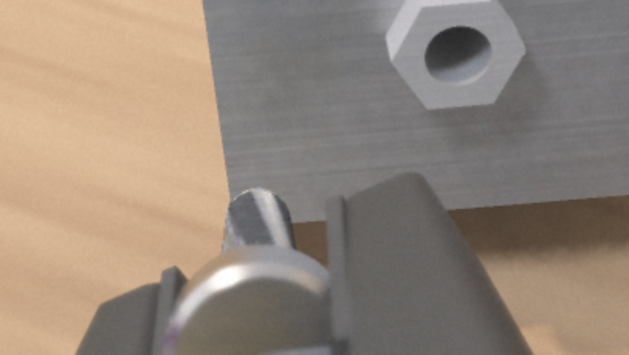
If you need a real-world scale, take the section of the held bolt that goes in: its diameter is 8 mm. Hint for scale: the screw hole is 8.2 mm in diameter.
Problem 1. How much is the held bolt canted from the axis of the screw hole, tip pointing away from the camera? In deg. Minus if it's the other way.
23
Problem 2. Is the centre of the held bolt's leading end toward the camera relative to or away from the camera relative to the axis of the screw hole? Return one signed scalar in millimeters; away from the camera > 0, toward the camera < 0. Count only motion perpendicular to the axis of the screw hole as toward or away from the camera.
14
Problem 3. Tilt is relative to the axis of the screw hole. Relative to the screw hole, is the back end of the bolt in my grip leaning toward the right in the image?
Yes
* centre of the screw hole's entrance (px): (458,56)
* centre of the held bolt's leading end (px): (257,219)
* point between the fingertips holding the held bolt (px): (288,280)
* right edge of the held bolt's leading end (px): (289,215)
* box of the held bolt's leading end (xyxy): [225, 187, 289, 251]
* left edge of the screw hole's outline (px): (424,60)
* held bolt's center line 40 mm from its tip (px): (261,326)
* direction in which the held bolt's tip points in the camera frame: [-0.02, 0.00, 1.00]
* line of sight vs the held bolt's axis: 13°
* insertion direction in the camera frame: [0.00, -0.40, 0.91]
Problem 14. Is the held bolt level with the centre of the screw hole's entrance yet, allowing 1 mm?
no
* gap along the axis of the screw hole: 9 mm
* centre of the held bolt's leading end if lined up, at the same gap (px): (471,93)
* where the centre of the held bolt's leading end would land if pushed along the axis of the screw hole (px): (258,176)
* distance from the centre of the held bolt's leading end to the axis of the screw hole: 30 mm
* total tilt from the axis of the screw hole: 24°
